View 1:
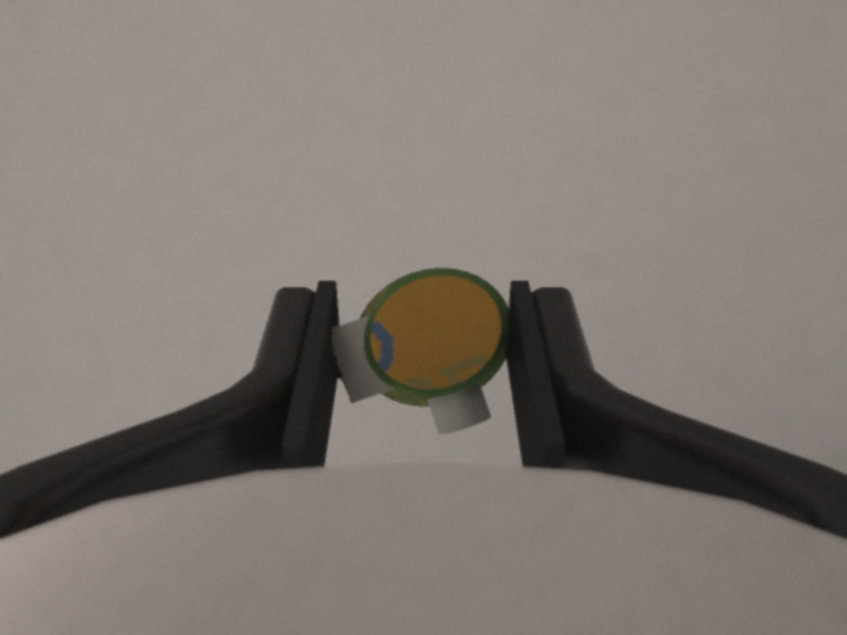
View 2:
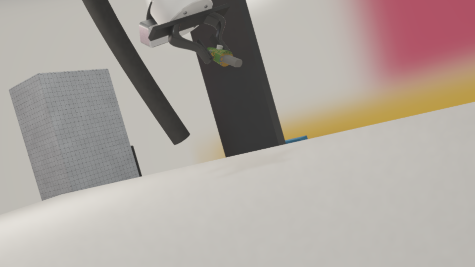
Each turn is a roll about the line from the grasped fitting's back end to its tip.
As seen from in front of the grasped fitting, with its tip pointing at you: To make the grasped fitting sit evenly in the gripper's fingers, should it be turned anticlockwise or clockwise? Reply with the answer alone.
Anticlockwise

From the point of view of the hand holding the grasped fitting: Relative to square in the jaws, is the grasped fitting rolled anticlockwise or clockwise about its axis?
Anticlockwise
